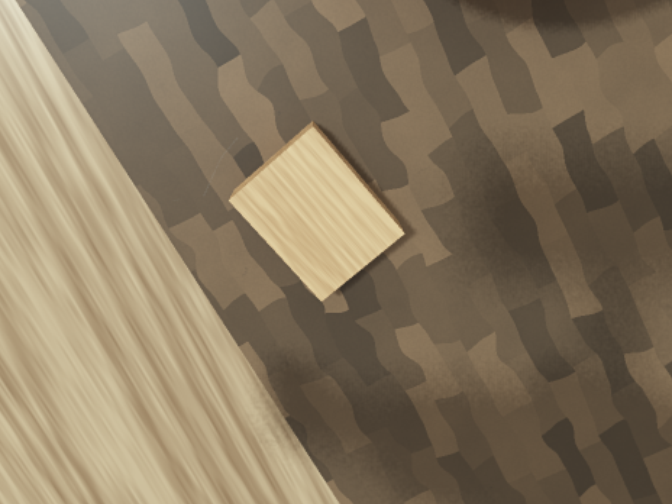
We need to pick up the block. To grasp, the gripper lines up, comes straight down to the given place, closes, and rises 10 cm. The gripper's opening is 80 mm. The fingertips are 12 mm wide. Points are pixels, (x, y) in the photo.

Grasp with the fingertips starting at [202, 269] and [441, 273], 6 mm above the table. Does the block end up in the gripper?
No.
